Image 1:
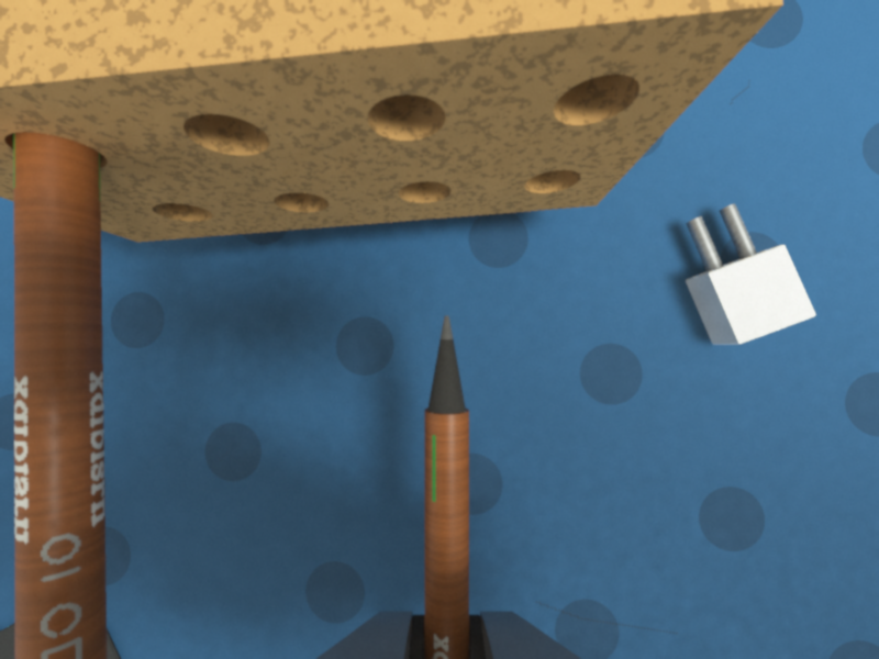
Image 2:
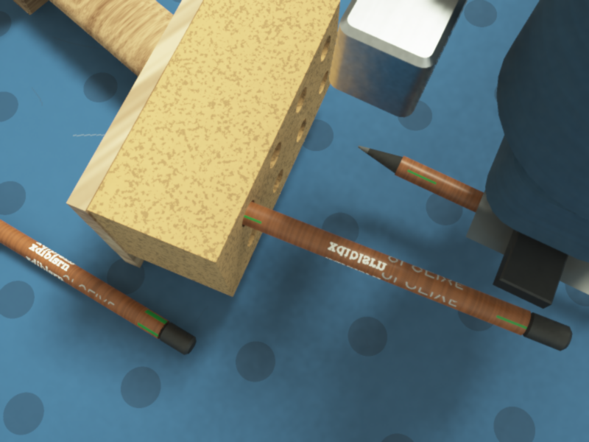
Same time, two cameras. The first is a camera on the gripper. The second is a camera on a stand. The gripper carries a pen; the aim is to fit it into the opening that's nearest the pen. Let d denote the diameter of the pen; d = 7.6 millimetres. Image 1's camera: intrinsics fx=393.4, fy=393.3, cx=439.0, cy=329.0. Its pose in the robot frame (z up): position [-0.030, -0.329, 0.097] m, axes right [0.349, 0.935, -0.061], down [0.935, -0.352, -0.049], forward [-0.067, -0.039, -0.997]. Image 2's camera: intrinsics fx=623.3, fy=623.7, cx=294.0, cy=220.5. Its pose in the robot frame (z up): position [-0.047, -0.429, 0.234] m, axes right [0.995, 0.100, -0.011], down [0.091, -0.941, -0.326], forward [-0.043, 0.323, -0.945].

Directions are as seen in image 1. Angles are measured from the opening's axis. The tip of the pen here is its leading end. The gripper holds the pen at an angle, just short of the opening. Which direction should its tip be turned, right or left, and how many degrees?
Left, 3.4 degrees
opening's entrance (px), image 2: [301, 130]
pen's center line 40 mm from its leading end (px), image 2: [461, 193]
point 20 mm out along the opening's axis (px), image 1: [431, 309]
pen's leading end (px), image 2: [358, 146]
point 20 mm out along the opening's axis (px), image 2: [353, 149]
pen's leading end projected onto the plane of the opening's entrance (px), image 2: [304, 126]
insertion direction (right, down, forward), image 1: [-0.06, -1.00, 0.05]
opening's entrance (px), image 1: [424, 192]
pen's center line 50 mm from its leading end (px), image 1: [446, 609]
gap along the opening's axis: 21 mm

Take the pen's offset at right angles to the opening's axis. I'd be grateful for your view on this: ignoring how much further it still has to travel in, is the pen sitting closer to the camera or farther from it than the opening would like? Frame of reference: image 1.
farther

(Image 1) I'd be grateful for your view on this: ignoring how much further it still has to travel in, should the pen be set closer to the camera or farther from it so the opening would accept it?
closer

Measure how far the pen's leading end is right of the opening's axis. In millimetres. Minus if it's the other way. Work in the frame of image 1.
2

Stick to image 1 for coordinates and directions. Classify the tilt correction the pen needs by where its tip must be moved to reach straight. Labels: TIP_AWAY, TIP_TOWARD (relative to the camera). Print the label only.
TIP_AWAY
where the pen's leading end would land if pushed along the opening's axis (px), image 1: [439, 194]
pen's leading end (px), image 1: [446, 315]

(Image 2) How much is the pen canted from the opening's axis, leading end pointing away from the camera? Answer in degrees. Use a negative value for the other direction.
-1.0
